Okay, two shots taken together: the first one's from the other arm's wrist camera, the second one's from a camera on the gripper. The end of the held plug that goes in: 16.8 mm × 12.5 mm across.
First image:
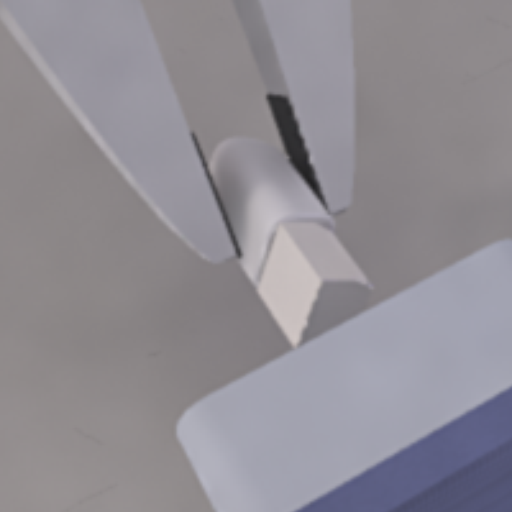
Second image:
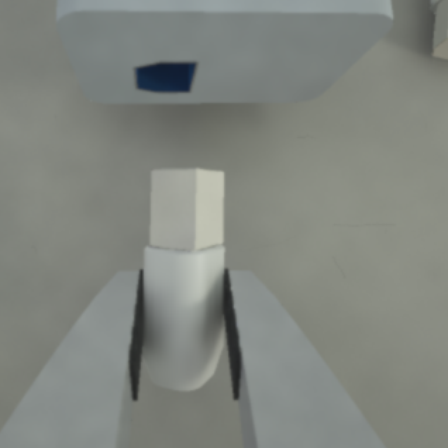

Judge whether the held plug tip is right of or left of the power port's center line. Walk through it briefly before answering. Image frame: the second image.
Tip at (186, 170), power port at (164, 78)
Gap along the axis ≈ 21.4 mm
Pushed straight in, it lands at (184, 85)
Its miss has a component of 19.0 px right
Scale that way ≈ 4.12 px/mm
Offset = 19.0 / 4.12 = 4.6 mm
Final answer: right
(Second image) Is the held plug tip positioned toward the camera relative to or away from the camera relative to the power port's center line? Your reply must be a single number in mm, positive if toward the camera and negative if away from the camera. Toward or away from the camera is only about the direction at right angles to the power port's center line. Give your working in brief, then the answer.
The second image: tip at (186, 170), power port at (164, 78)
The first image: tip at (336, 313), power port at (417, 374)
Let g be the gap along the axis, d the offset away from the second image's camera, and s the offset to the right in the second image
s ≈ 4.6 mm
In the second image it looks 21.4 mm out along the axis: 0.92 g + 0.39 d - 0.01 s = 21.4
In the first image it looks 18.3 mm out along the axis: 0.91 g - 0.39 d + 0.13 s = 18.3
Solving: g = 21.4 mm, d = 4.5 mm
Final answer: -4.5
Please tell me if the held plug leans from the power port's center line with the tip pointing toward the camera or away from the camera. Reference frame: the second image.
toward
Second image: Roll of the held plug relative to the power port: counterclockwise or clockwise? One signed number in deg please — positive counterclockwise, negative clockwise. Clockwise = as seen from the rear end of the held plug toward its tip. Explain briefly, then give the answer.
Across its tip, its midline runs from (163, 170) to (211, 170)
Matched to the power port, that would run from (160, 169) to (212, 170)
So it's rolled about 30° counterclockwise
Final answer: 30
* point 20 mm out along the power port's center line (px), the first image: (361, 295)
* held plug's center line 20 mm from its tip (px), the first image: (291, 248)
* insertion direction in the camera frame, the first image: [0.55, 0.75, -0.37]
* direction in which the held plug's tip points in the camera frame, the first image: [0.51, 0.69, -0.51]
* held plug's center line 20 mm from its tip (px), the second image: (185, 255)
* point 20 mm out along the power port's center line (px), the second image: (166, 160)
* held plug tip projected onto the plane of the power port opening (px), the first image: (395, 398)
